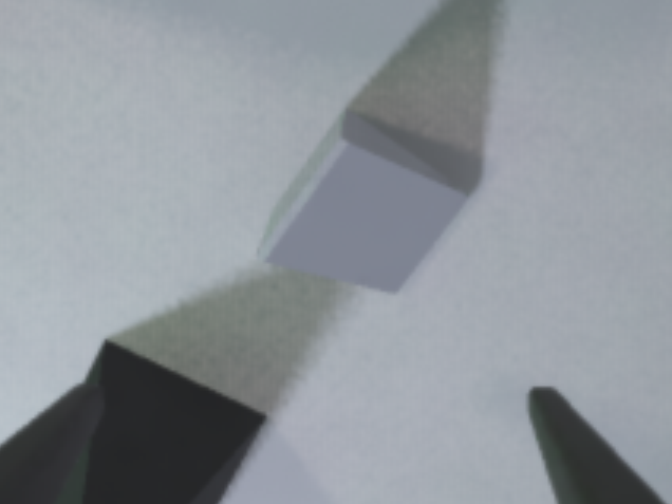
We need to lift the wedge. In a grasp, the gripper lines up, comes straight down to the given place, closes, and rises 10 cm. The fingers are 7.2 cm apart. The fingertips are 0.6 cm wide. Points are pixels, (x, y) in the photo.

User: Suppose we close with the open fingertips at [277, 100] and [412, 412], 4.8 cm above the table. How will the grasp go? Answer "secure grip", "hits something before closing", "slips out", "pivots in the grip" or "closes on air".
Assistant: closes on air
